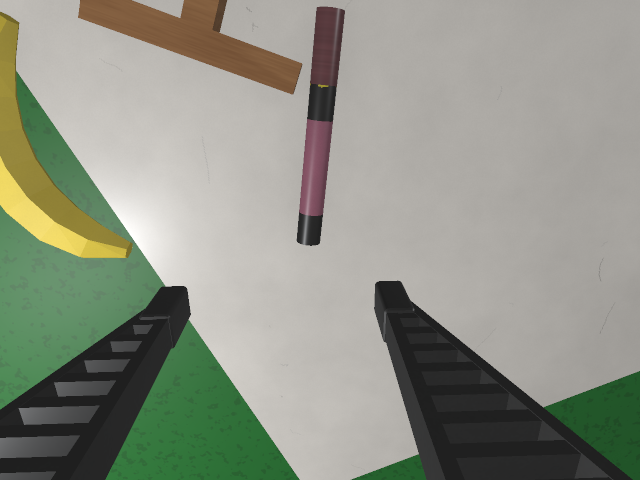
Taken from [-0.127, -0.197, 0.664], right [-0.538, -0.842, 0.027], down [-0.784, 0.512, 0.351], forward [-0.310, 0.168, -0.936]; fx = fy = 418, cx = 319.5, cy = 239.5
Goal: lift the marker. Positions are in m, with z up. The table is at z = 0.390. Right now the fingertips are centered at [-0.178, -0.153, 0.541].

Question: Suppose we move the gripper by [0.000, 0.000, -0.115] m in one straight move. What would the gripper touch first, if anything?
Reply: Nothing

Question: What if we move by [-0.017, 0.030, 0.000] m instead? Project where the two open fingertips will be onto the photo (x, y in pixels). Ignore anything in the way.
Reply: [153, 377] and [325, 372]

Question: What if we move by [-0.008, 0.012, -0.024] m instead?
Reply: [194, 302] and [349, 298]
